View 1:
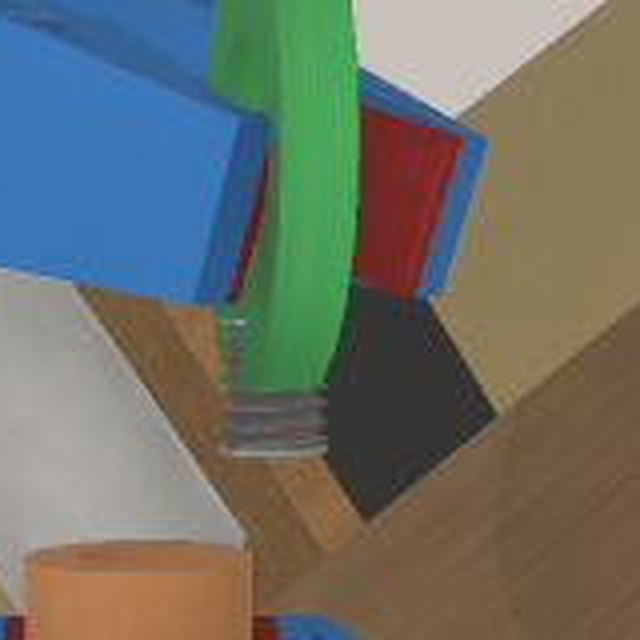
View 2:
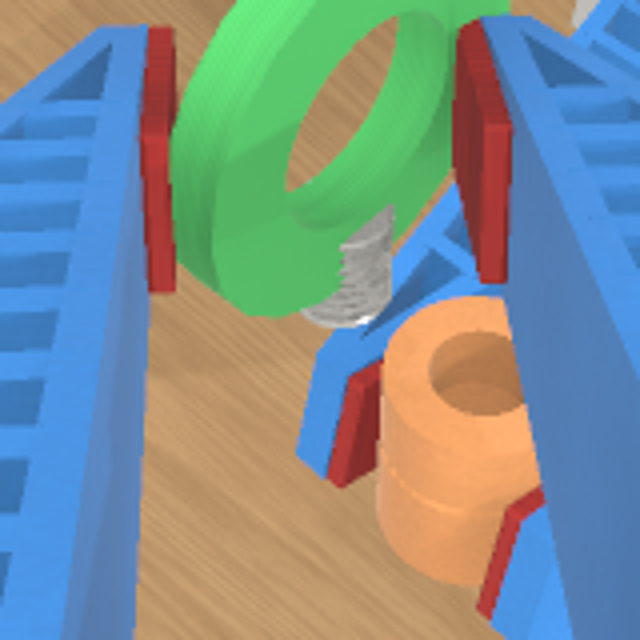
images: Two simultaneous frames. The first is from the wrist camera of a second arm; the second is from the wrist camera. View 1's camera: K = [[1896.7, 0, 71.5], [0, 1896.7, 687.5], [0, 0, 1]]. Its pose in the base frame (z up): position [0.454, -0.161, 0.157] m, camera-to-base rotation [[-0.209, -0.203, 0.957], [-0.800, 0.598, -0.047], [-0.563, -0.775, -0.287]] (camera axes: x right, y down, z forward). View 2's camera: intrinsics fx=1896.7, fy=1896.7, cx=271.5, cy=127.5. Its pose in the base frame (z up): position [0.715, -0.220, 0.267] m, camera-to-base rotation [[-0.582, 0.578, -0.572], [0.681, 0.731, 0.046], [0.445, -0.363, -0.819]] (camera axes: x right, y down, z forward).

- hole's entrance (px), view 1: (138, 555)
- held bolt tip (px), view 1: (272, 453)
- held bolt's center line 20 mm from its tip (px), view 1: (273, 220)
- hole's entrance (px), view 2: (482, 372)
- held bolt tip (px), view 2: (339, 291)
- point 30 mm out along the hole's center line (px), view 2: (505, 158)
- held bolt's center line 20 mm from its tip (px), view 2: (342, 145)
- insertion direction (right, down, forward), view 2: [0.01, 0.71, 0.70]
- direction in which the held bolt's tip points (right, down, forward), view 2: [0.01, 0.71, 0.70]
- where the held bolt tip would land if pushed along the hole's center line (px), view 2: (338, 342)
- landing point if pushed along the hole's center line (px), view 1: (272, 540)
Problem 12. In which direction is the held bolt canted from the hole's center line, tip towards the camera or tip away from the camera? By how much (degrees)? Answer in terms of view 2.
0 degrees
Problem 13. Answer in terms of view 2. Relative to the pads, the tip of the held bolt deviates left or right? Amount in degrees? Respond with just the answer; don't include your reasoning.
0 degrees
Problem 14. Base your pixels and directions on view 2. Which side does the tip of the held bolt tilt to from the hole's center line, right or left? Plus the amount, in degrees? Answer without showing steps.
0 degrees
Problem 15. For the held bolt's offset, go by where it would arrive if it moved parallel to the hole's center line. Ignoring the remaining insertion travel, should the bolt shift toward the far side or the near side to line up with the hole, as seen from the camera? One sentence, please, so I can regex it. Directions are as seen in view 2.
It should shift toward the near side.
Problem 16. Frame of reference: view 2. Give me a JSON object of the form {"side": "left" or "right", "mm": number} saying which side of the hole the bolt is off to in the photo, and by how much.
{"side": "left", "mm": 14}
